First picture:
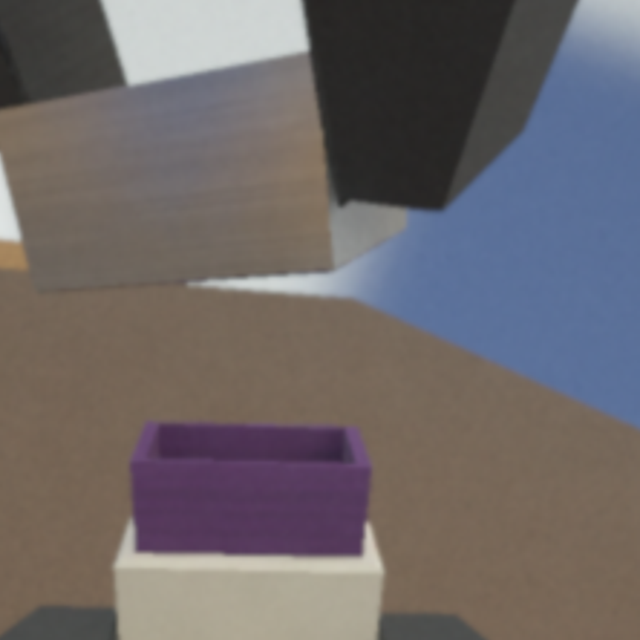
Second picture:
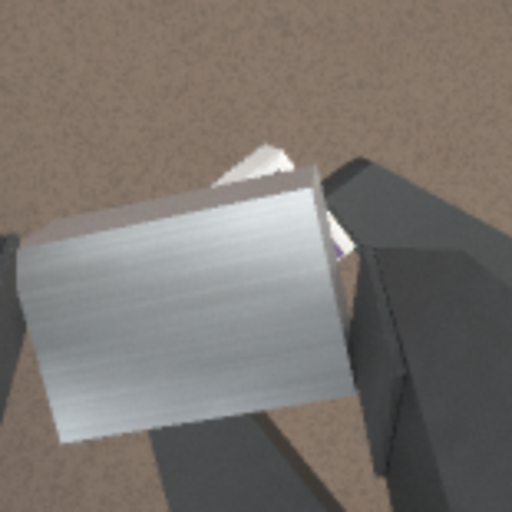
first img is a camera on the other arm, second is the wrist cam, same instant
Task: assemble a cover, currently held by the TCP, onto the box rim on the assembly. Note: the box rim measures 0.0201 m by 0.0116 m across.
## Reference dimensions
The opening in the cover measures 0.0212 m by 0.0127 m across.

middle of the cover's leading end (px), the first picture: (224, 262)
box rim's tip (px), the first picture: (251, 442)
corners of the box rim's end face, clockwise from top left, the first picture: (146, 421), (357, 426), (372, 466), (129, 461)
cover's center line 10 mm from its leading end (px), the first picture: (203, 124)
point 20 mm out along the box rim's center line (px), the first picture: (256, 191)
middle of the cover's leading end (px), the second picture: (202, 281)
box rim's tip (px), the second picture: (241, 267)
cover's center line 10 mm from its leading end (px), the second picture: (185, 312)
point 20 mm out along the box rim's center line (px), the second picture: (241, 297)
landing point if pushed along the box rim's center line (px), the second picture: (207, 261)
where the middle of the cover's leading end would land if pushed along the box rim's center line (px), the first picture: (223, 432)
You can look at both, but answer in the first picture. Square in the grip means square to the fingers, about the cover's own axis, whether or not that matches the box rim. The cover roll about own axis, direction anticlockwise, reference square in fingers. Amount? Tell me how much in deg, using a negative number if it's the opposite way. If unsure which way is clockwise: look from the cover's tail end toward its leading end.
16
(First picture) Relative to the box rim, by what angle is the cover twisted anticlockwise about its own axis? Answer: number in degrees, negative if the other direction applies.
-25
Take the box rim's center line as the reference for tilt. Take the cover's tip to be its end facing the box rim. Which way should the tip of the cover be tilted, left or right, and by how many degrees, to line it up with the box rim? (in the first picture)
Left, 9 degrees
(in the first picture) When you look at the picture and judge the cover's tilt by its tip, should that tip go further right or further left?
The tip should go further left.
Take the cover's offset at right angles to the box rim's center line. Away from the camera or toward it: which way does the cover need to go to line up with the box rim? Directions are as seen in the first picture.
toward
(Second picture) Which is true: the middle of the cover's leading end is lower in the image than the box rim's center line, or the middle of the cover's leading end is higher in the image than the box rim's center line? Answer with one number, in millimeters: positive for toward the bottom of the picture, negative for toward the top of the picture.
-0.6
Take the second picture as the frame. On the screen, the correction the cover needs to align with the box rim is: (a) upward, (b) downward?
(b) downward
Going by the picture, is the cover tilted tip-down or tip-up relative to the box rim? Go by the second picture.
tip-up
